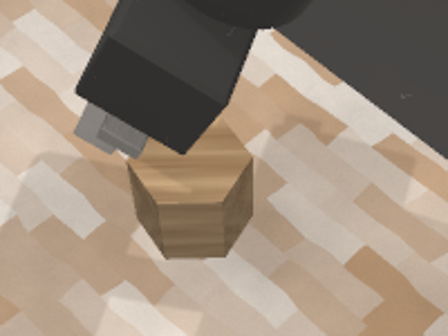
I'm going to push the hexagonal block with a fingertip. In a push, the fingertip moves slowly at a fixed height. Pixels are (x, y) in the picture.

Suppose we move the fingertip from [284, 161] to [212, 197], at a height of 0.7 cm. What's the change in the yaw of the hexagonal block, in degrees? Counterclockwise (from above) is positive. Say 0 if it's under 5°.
0
